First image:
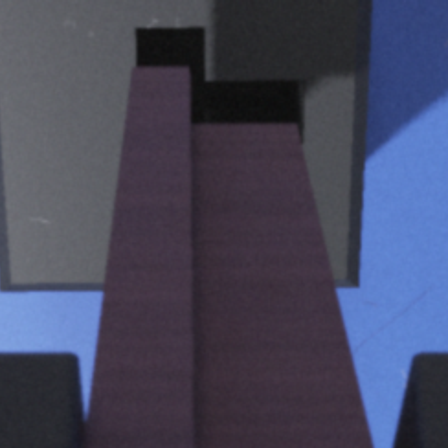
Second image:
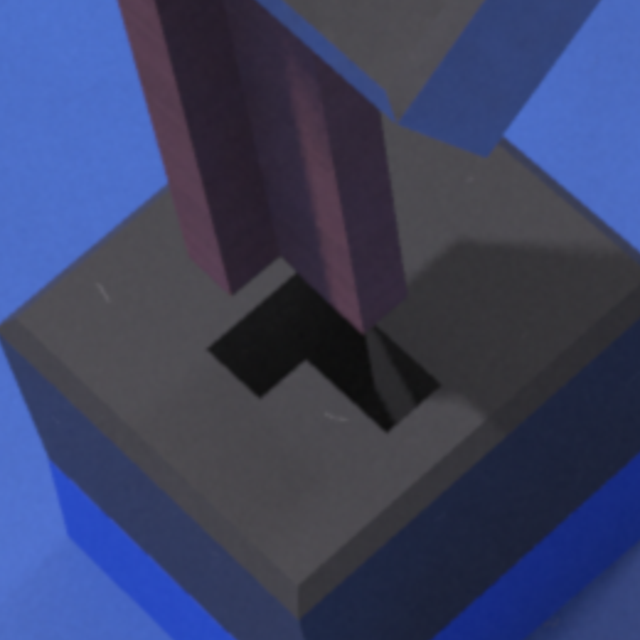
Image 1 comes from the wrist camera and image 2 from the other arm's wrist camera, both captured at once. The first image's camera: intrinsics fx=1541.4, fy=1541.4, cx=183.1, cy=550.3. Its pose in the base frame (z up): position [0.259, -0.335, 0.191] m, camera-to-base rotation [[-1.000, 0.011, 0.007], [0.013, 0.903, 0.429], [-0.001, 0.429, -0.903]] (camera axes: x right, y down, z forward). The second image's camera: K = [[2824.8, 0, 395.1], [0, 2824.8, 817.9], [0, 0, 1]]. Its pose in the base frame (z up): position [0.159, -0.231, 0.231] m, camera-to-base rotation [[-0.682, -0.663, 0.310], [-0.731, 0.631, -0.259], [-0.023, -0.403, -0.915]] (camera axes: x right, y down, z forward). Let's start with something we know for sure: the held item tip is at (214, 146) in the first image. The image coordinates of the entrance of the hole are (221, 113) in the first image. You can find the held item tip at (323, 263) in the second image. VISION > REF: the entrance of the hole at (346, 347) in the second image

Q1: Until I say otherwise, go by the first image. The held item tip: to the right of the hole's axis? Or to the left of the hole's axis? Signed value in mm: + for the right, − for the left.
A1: -1

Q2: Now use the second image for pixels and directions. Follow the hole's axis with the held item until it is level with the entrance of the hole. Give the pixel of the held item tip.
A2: (338, 341)

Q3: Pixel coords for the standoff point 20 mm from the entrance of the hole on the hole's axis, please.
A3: (318, 209)

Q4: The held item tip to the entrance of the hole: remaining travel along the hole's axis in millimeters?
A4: 12 mm

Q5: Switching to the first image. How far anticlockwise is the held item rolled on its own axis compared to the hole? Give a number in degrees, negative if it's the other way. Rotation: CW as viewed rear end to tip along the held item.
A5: -1

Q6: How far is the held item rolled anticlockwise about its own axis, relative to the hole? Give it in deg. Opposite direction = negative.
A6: -1

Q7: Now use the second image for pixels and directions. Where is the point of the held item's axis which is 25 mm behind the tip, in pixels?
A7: (284, 66)

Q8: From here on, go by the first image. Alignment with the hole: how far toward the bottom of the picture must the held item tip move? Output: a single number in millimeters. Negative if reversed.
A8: 0

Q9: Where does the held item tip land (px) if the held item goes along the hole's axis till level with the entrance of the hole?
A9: (212, 113)

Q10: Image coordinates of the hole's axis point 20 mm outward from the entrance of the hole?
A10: (226, 173)

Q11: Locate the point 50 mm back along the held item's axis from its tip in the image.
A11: (227, 368)

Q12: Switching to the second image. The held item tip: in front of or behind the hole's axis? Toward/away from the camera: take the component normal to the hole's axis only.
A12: Behind
